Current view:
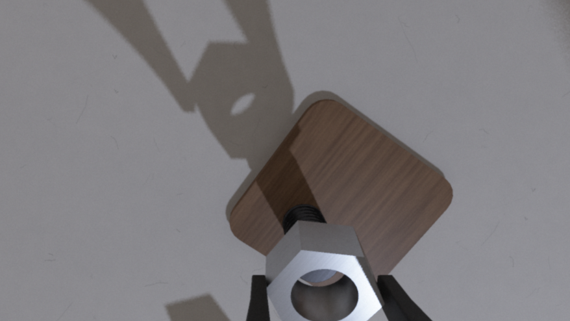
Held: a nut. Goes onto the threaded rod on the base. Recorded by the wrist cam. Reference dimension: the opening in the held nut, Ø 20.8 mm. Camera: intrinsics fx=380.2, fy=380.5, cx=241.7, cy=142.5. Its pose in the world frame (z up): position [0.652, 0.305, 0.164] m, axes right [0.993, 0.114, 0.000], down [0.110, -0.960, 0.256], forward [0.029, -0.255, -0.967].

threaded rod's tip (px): (316, 261)
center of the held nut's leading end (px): (318, 262)
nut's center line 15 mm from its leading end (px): (323, 292)
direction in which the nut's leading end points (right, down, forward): [0.08, -0.34, 0.94]
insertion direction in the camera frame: [0.00, -0.26, 0.97]
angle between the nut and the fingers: 7 deg
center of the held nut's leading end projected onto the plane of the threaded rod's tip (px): (313, 247)
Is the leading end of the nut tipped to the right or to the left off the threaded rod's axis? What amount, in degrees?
right, 6 deg
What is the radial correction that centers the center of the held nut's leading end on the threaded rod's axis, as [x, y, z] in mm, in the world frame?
[2.1, -5.5, 0.0]
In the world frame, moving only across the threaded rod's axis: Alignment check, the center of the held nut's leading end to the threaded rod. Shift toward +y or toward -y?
-y
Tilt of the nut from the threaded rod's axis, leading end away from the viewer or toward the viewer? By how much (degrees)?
toward, 3 deg
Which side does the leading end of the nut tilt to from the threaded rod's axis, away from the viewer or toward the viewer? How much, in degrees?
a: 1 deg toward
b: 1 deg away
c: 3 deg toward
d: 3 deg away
c
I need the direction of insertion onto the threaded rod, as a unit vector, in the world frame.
[0.00, 0.00, -1.00]
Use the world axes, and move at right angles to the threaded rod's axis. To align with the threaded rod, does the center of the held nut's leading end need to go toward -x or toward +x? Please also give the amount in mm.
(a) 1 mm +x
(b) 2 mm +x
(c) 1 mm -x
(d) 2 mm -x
b
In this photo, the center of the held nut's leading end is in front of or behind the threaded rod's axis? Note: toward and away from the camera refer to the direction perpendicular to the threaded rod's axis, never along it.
in front
